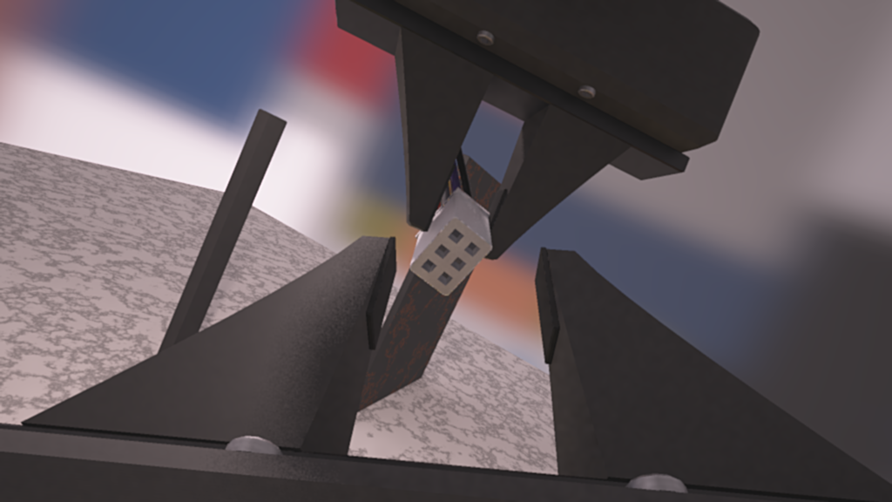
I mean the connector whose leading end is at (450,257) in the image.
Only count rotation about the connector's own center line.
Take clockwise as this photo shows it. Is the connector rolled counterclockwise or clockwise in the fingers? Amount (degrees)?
14° clockwise
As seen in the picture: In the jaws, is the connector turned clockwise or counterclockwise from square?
clockwise
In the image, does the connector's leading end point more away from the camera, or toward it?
toward
